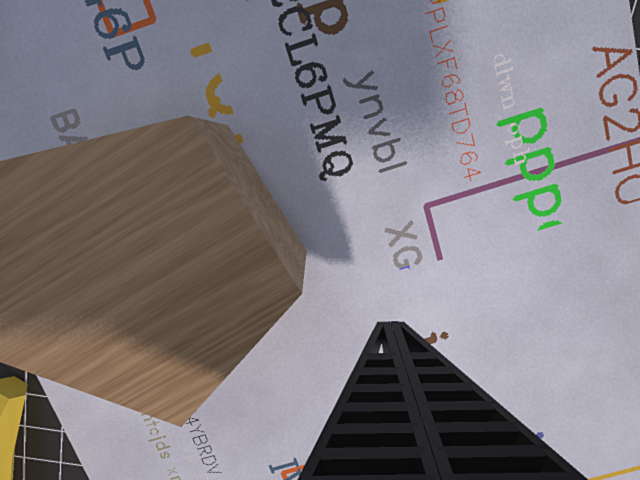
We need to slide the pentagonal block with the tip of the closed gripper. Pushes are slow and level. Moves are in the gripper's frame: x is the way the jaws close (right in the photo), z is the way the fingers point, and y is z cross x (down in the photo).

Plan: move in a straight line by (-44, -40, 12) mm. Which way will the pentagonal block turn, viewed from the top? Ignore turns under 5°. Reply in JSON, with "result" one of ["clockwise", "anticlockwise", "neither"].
{"result": "anticlockwise"}
